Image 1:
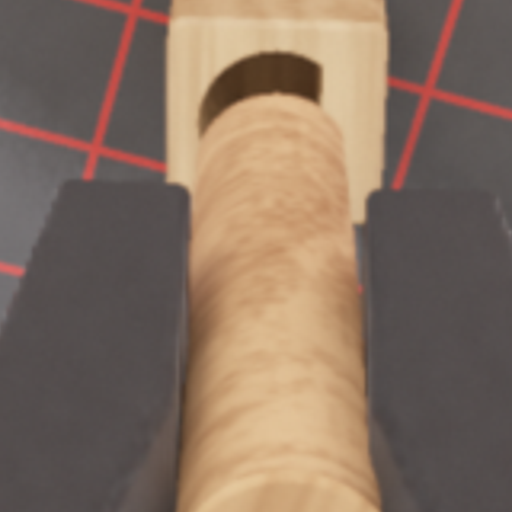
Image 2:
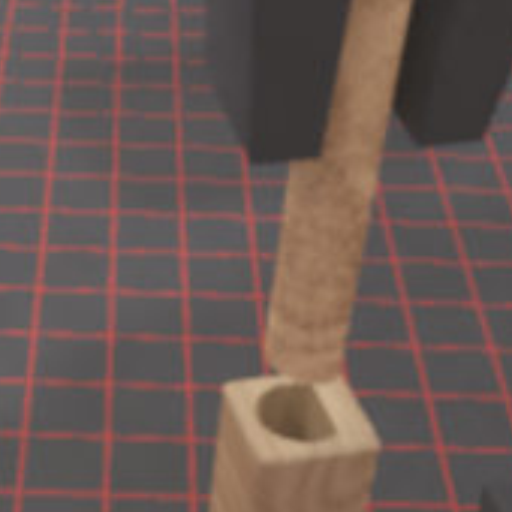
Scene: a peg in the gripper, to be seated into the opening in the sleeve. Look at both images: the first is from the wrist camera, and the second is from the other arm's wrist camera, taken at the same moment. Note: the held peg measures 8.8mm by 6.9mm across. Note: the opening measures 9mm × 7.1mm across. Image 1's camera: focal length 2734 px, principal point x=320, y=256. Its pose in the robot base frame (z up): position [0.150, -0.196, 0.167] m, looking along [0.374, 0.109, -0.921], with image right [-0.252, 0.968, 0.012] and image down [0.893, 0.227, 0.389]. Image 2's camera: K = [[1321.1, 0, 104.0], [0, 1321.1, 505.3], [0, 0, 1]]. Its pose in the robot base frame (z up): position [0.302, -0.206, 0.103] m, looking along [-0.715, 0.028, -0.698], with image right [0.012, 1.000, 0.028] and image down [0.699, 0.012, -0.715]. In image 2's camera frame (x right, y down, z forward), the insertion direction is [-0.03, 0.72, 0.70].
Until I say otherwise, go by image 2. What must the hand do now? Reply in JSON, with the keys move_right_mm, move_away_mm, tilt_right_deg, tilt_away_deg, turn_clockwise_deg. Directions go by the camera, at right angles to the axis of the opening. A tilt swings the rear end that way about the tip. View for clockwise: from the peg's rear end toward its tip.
{"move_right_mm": 0.0, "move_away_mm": 0.1, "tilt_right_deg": 0, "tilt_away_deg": -2, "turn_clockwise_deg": -21}
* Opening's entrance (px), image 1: x=275, y=124
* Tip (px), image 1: x=275, y=169
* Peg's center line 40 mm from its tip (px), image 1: x=284, y=494
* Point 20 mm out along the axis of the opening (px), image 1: x=274, y=261
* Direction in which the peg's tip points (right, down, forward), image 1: [-0.02, -0.37, 0.93]
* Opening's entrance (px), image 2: x=300, y=412
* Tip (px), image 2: x=310, y=357
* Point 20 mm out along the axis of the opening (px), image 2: x=331, y=236
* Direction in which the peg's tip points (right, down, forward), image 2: [-0.03, 0.73, 0.68]
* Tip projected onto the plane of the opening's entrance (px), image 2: x=301, y=412
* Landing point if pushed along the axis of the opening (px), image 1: x=275, y=126

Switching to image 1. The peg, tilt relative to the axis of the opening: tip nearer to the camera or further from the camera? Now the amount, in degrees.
Further, 1°
